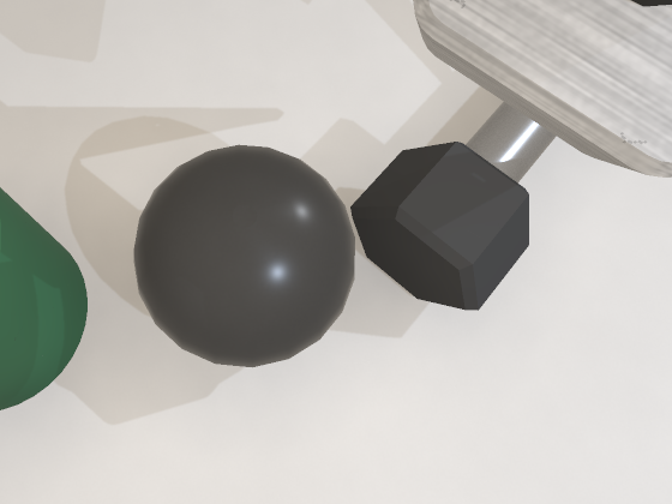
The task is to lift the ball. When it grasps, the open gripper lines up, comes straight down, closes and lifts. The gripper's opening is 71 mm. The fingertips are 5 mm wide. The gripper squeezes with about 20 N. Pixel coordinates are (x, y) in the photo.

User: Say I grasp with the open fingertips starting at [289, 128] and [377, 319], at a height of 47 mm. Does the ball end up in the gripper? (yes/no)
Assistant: no
